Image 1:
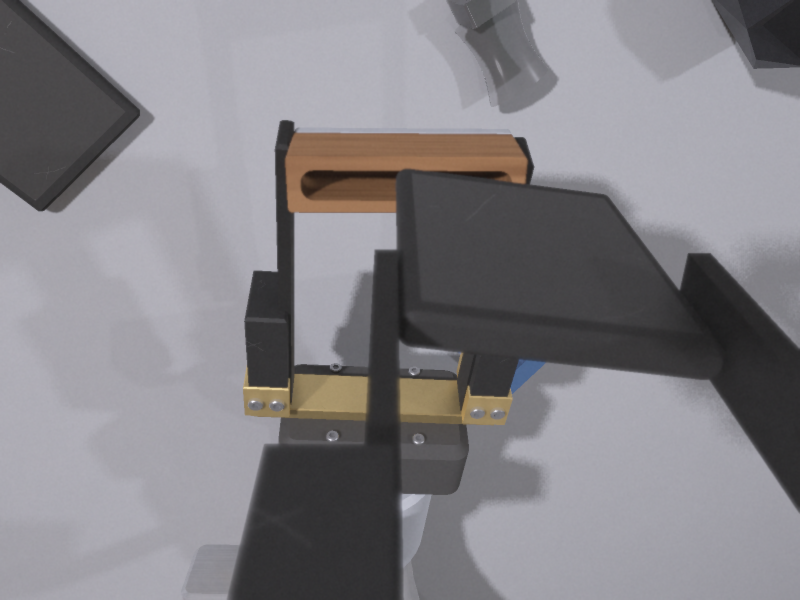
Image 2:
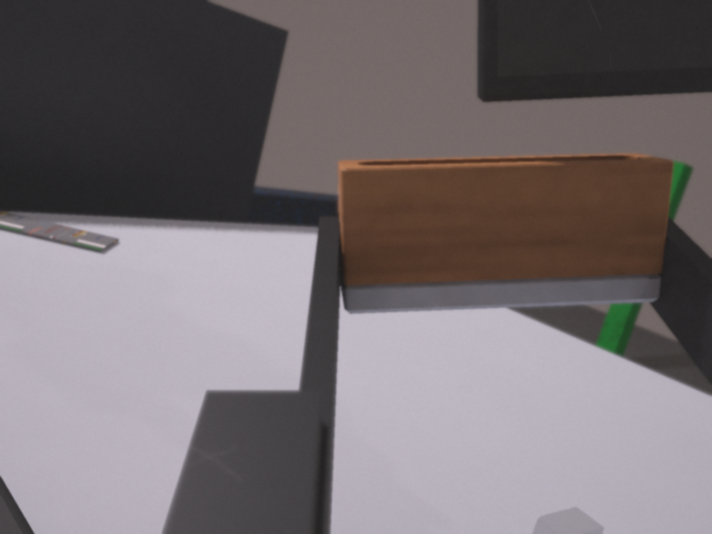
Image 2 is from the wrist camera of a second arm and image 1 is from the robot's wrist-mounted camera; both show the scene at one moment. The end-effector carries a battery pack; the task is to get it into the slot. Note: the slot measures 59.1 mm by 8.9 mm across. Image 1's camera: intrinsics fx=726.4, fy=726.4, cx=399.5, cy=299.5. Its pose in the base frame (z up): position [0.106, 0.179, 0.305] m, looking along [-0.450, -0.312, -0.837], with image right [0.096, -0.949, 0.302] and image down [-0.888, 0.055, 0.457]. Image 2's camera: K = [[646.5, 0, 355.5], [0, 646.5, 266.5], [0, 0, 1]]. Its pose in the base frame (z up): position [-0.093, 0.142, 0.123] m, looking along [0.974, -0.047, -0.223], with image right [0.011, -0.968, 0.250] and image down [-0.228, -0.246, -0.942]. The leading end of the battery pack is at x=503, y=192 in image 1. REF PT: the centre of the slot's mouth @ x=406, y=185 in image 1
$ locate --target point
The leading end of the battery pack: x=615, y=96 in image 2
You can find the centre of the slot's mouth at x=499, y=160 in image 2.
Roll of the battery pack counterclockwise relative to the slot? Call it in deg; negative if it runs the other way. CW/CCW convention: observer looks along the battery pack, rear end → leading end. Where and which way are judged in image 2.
-7
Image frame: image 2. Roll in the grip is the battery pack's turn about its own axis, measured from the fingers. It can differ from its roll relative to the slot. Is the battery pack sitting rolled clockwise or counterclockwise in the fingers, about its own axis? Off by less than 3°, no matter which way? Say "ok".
clockwise
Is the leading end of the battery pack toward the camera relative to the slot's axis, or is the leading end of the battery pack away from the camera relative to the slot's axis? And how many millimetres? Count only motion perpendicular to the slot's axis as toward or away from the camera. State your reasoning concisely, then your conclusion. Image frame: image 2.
Image 2: leading end at x=615, y=96, slot at x=499, y=160
Image 1: leading end at x=503, y=192, slot at x=406, y=185
Let g be the gap along the axis, d the offset away from image 2's camera, and s the offset to the right in image 2
s ≈ 22.3 mm
In image 2 it looks 13.3 mm out along the axis: 1.0 g + 0.1 d - 0.01 s = 13.3
In image 1 it looks 5.0 mm out along the axis: 0.34 g - 0.82 d + 0.46 s = 5.0
Solving: g = 12.4 mm, d = 11.5 mm
Answer: away, 11.5 mm
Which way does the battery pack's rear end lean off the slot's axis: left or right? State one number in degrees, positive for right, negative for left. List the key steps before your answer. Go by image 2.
Leading end at x=615, y=96
10 mm back along its center line: x=618, y=46
If it were straight, that would be at x=619, y=46
The difference has a component of 1.4 px left
At about 5.23 px/mm, that's 1.4 / 5.23 = 0.3 mm
Its rear end leans asin(0.3 / 10) = 2° that way, so its leading end points right
Answer: -2
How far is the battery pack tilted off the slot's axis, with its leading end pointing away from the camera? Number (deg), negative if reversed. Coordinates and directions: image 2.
0
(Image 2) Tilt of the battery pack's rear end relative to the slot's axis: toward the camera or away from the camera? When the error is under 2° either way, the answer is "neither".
neither
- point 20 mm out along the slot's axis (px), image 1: x=410, y=212
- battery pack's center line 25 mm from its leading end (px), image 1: x=517, y=229
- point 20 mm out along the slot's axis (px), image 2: x=503, y=59
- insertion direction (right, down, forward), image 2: [0.02, 0.97, 0.26]
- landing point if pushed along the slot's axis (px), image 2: x=610, y=156
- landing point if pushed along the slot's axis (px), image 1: x=496, y=176
